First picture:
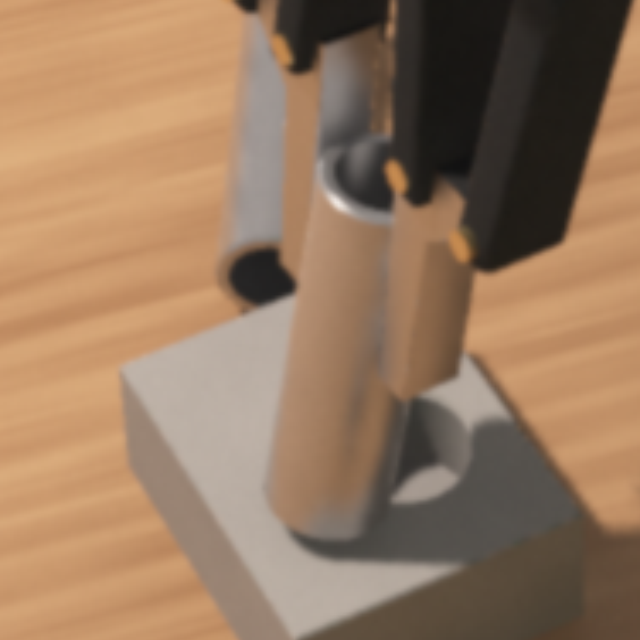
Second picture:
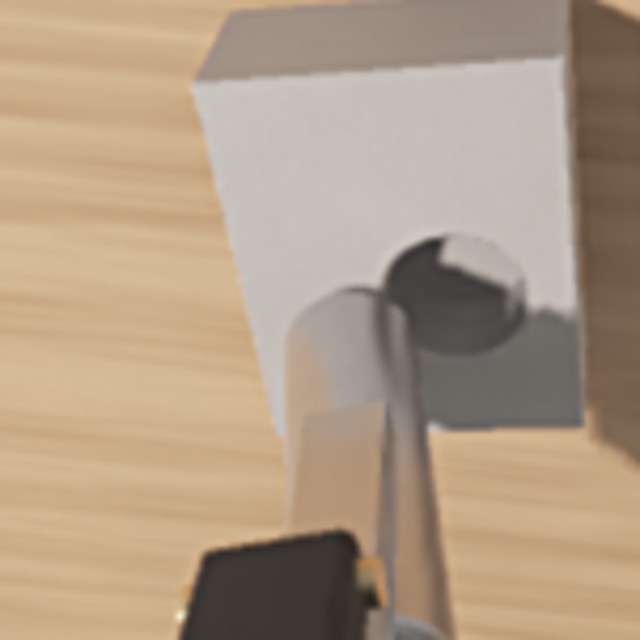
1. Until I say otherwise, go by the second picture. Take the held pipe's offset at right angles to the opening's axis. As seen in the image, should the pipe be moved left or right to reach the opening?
Right
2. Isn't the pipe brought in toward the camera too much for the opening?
No
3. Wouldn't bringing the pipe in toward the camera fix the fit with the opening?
Yes
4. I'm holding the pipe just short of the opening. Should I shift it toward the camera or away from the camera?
I should shift it toward the camera.
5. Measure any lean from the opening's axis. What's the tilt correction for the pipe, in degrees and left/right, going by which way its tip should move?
10° right
